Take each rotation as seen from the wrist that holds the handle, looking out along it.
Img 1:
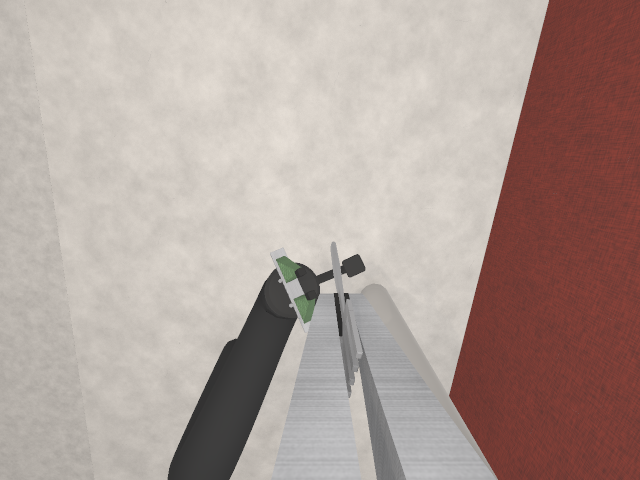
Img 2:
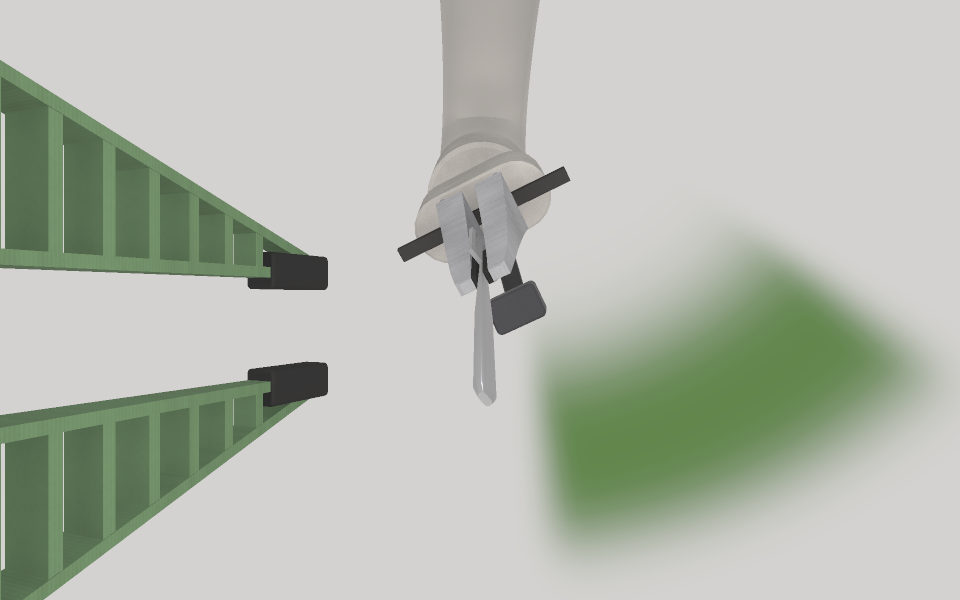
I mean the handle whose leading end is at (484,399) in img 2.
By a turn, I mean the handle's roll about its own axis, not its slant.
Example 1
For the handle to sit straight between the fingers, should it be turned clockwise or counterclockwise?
counterclockwise
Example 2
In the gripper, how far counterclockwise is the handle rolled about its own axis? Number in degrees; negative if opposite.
-12
